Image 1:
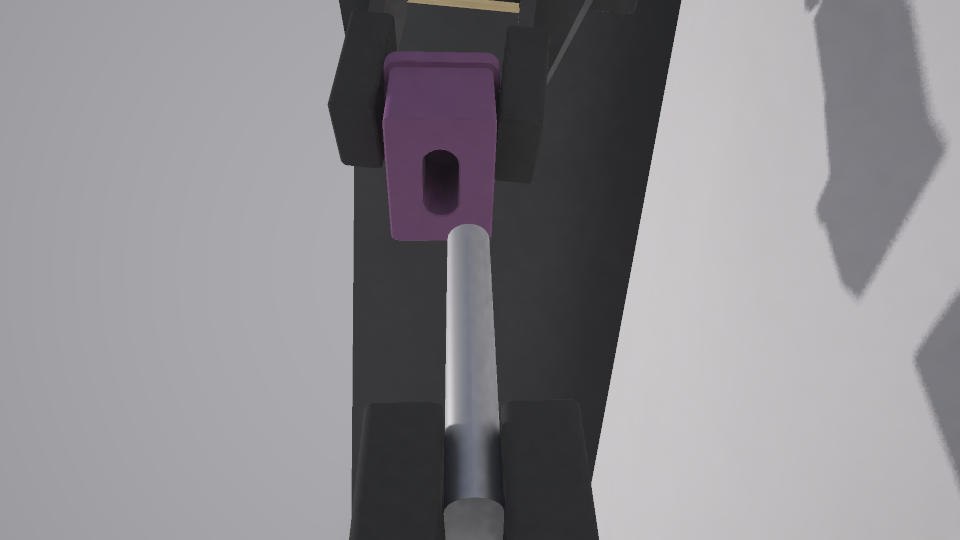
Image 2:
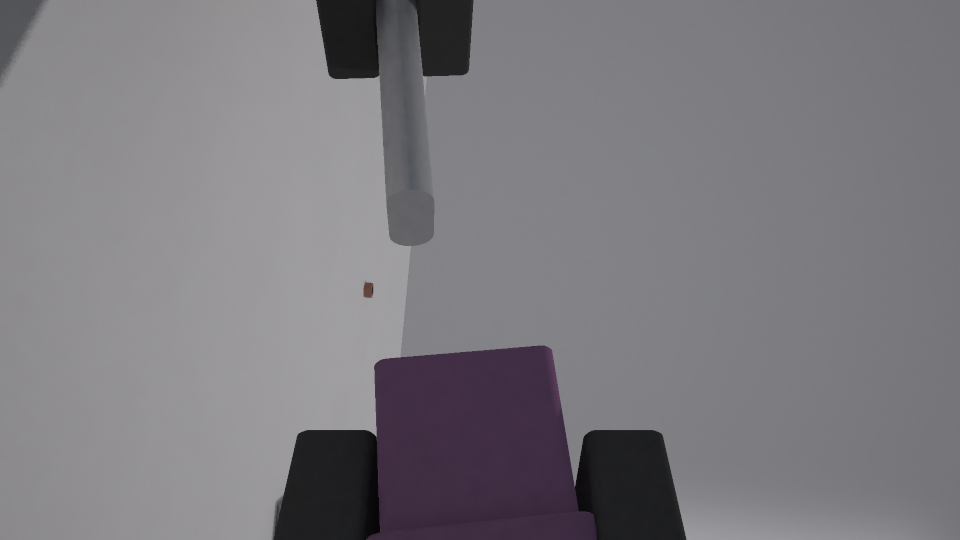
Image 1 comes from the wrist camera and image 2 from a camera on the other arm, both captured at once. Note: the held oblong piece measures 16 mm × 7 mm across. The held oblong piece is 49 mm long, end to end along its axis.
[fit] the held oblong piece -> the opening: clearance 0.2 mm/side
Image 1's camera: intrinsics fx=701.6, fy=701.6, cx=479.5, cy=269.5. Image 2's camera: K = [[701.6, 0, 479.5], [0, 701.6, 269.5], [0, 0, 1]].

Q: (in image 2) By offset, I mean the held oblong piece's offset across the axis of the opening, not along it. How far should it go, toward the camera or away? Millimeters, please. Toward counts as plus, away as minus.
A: -4 mm

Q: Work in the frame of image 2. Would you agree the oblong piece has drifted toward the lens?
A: Yes

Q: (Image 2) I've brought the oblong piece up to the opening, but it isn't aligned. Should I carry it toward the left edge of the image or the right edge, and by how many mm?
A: The right edge, 5 mm

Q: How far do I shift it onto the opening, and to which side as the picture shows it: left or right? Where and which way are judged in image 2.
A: 5 mm to the right
